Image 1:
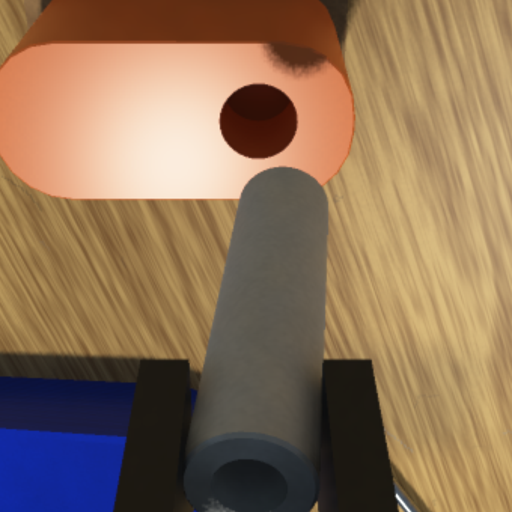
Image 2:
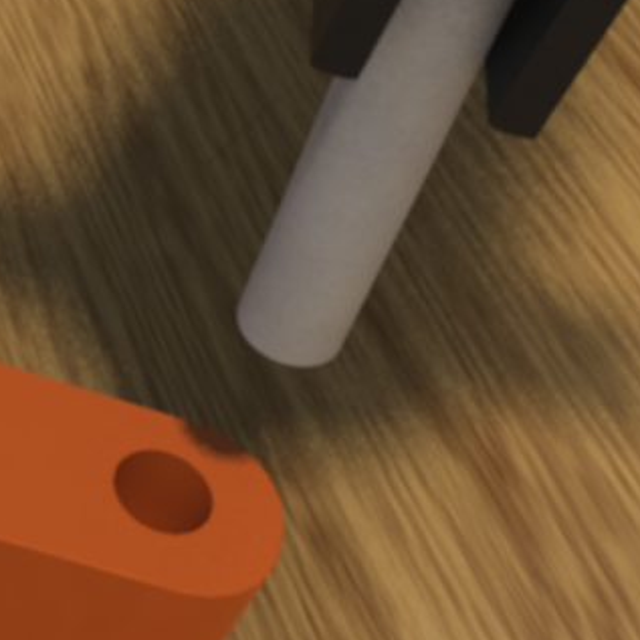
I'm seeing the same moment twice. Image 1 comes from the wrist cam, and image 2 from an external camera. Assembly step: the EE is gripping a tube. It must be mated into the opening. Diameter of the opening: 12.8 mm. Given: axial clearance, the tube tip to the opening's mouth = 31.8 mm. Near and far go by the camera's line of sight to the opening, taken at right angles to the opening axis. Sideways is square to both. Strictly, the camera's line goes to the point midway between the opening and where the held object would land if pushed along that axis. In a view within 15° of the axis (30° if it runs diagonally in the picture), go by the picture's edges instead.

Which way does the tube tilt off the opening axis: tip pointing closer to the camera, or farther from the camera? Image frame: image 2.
Farther
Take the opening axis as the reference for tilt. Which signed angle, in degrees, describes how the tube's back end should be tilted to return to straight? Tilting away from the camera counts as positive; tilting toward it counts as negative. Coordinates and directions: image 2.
+2°
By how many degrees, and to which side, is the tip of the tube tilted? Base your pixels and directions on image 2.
4° to the right
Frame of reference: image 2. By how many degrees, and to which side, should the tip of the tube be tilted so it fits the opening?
4° to the left
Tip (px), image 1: (283, 208)
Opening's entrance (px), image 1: (258, 122)
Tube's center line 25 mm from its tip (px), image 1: (270, 313)
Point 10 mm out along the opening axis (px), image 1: (258, 145)
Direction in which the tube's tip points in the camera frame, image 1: [0.08, -0.57, 0.81]
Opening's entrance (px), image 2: (163, 491)
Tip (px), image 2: (289, 324)
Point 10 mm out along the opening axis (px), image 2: (191, 440)
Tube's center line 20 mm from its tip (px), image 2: (351, 190)
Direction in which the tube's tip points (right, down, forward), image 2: [-0.20, 0.63, 0.75]
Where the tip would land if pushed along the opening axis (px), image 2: (188, 497)
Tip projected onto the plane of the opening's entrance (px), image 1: (278, 121)
